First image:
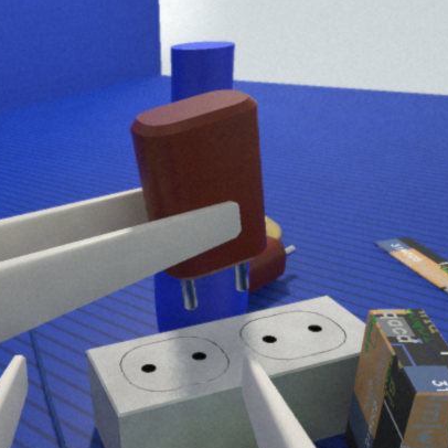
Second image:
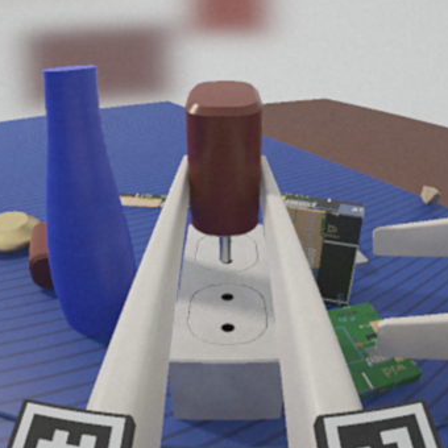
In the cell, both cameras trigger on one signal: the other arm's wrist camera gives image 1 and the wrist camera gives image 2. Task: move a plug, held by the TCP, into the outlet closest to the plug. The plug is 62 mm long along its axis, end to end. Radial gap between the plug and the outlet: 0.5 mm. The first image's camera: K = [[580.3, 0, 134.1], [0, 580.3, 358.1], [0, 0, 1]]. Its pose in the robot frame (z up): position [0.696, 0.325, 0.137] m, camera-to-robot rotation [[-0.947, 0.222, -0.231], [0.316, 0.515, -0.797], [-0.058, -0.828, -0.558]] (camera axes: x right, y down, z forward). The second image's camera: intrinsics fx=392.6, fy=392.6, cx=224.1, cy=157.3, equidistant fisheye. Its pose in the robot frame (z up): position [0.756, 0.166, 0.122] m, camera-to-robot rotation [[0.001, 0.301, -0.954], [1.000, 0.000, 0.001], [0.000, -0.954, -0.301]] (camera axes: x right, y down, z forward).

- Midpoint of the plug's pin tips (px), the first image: (217, 297)
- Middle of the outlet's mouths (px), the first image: (174, 362)
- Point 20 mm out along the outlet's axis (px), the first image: (173, 312)
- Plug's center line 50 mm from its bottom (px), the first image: (197, 150)
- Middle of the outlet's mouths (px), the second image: (227, 311)
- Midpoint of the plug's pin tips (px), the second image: (225, 244)
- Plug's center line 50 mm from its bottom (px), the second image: (224, 126)
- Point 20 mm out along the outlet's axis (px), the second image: (227, 269)
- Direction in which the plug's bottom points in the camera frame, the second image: [0.01, 0.90, 0.43]
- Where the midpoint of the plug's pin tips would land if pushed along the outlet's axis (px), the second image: (225, 287)
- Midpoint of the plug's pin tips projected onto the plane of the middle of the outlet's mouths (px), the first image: (215, 350)
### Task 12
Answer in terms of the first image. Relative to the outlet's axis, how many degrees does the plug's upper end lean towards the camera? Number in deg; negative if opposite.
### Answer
+3
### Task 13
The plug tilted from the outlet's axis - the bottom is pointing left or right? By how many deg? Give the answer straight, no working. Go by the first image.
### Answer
Right, 8°
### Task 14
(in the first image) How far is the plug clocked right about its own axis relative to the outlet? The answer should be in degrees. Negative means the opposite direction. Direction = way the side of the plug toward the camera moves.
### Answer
0
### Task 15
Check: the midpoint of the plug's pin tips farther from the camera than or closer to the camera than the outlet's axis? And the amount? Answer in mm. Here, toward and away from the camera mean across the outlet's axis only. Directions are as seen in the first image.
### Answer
Farther, 7.4 mm
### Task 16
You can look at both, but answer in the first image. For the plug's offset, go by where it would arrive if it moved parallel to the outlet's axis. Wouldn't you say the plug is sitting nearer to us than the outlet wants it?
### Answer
No
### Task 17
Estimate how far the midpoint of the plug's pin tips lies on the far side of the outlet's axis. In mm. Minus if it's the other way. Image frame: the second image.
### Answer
+16.4
